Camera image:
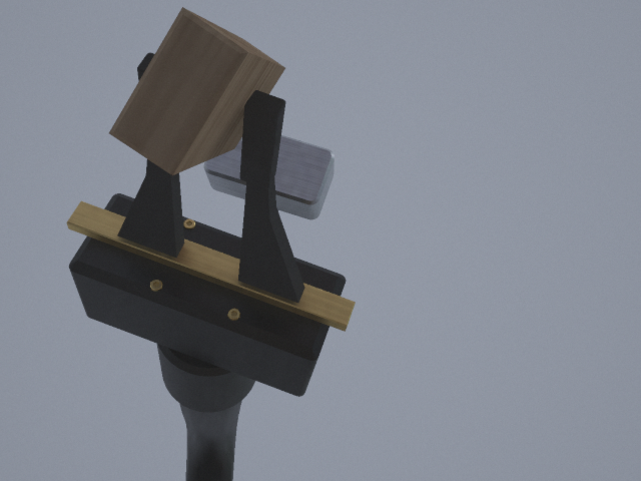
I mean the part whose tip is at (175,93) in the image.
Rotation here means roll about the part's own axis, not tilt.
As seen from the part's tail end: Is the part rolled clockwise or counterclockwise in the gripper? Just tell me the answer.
counterclockwise
